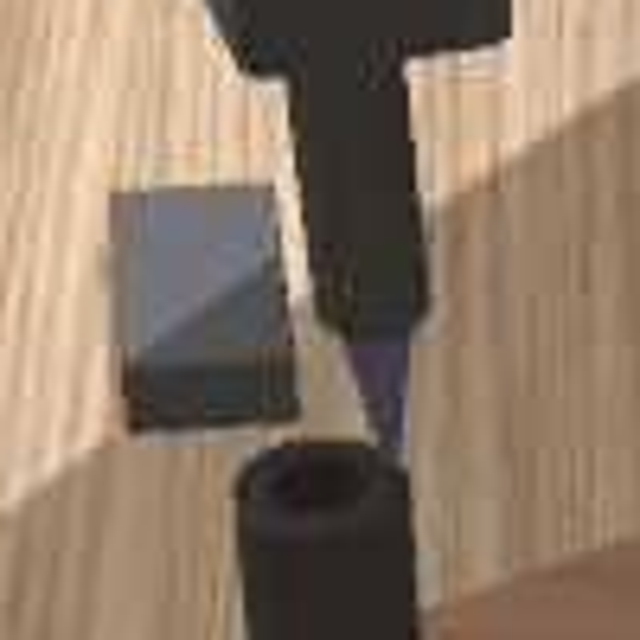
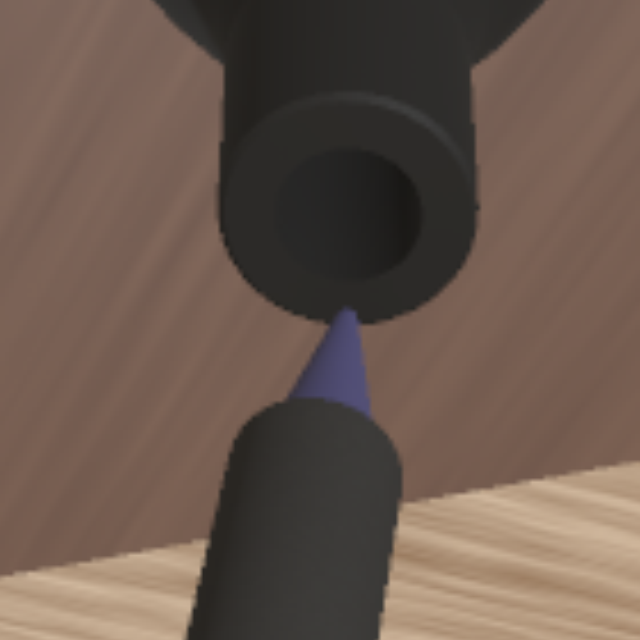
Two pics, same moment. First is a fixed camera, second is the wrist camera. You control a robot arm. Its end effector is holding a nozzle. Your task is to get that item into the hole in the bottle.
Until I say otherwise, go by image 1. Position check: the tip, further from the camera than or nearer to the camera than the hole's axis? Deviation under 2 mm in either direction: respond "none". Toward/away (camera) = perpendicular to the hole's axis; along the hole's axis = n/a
none
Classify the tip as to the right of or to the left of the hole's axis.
Right
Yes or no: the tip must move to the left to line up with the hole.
Yes
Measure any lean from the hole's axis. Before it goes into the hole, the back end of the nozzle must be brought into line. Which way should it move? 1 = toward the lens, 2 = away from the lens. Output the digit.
2
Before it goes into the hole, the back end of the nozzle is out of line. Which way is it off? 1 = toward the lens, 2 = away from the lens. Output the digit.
1
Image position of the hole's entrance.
(320, 484)
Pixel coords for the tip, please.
(391, 461)
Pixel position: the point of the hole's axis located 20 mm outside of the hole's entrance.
(303, 287)
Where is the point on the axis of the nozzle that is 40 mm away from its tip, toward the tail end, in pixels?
(346, 85)
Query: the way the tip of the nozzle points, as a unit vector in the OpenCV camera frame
[-0.04, 0.65, 0.76]
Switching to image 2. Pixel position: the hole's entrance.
(348, 216)
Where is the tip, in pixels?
(346, 319)
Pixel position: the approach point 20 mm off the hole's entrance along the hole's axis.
(348, 411)
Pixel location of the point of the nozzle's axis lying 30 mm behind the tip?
(290, 601)
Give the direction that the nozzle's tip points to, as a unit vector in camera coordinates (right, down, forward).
[0.07, -0.69, 0.72]
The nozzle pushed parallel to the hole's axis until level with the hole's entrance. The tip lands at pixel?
(346, 309)
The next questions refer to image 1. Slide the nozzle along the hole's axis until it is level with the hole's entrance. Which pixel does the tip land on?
(392, 472)
